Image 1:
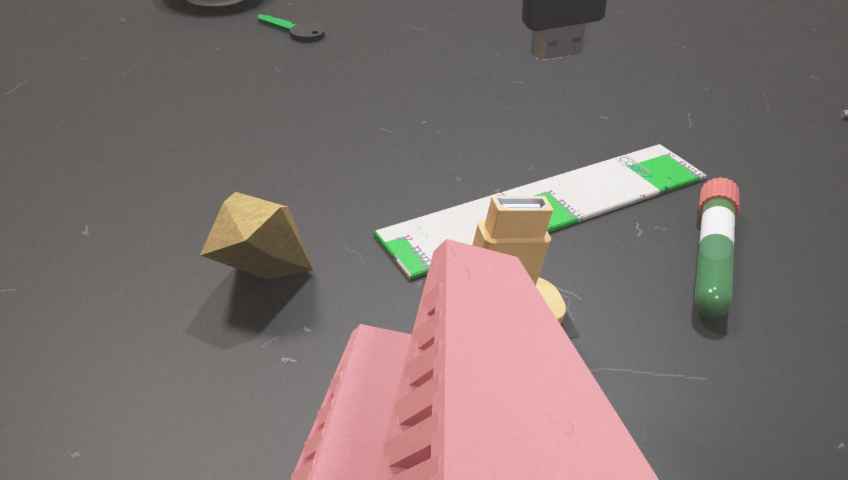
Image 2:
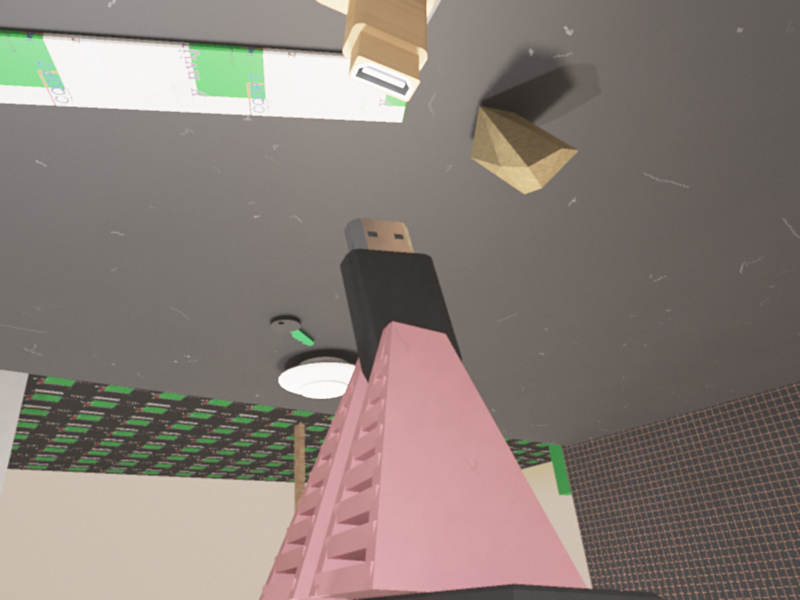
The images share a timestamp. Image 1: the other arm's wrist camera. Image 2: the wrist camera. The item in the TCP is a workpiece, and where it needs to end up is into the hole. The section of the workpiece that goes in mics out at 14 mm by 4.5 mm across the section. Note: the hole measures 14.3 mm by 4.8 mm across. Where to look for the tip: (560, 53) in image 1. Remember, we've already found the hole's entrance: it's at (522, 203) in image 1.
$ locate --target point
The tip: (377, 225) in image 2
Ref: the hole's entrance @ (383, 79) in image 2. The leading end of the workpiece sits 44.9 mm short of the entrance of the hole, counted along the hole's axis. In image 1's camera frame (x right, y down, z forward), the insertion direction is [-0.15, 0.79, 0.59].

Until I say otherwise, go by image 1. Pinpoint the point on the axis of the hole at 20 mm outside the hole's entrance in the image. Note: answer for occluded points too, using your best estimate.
(540, 142)
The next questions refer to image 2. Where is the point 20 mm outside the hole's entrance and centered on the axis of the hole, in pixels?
(381, 136)
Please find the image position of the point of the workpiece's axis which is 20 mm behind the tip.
(398, 305)
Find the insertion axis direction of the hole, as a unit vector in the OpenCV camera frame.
[0.02, -0.86, 0.51]
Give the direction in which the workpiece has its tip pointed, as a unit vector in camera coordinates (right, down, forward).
[-0.22, -0.85, 0.47]
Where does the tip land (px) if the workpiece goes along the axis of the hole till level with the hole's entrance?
(384, 85)
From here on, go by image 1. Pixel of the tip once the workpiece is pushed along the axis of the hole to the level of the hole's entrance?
(518, 200)
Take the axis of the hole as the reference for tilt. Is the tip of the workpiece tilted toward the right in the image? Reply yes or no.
yes
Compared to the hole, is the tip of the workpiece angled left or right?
Right.
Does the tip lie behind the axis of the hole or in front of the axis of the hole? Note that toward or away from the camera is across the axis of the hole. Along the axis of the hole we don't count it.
Behind
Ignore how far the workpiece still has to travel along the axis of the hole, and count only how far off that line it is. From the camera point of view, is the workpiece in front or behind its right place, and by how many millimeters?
Behind, 1 mm
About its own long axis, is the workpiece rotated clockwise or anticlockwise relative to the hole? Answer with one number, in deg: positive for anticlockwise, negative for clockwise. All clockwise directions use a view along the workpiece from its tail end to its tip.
0
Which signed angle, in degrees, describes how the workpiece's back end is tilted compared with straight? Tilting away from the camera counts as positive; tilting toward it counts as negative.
-10°
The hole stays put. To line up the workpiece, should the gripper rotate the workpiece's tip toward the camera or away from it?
Rotate the tip 10° toward the camera.
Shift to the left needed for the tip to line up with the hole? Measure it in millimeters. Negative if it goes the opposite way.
-1
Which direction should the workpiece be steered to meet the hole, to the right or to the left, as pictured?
It should be steered to the right.
